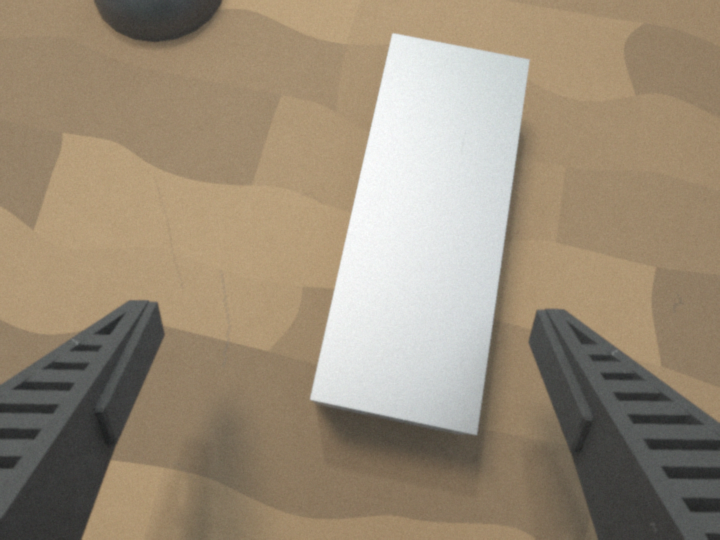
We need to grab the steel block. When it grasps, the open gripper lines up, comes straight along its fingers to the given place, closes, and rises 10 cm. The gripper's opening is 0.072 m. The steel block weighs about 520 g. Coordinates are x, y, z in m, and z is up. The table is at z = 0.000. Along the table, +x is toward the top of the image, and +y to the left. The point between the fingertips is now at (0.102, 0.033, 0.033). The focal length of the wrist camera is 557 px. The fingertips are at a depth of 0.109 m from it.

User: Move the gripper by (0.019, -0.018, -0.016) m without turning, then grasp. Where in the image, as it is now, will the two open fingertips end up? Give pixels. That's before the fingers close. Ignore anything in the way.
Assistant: (271, 248) and (580, 256)

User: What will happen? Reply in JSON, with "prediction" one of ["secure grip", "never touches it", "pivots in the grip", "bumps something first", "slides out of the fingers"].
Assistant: {"prediction": "secure grip"}
